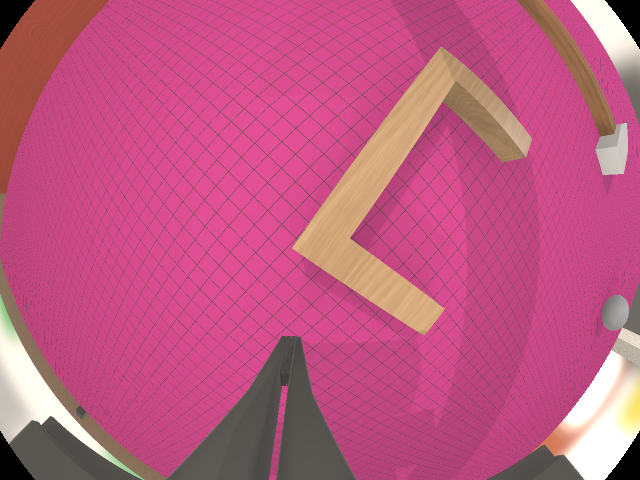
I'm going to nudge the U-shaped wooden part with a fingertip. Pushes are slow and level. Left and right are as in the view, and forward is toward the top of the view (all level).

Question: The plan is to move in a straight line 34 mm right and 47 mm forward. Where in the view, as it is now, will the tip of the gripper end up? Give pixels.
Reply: (375, 232)

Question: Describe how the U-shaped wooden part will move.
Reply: It slides along with almost no turn.
